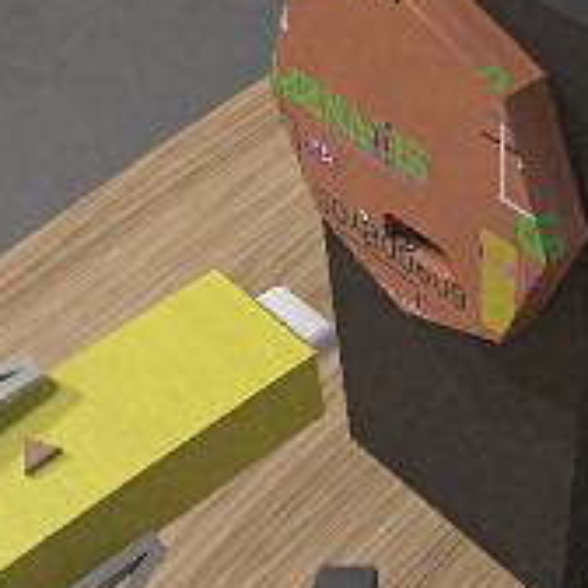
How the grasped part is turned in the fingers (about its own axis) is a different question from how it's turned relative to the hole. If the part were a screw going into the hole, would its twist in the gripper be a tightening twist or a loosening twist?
It would be a loosening twist of 31 degrees.

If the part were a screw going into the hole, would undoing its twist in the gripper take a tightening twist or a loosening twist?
It would take a tightening twist of 31 degrees.
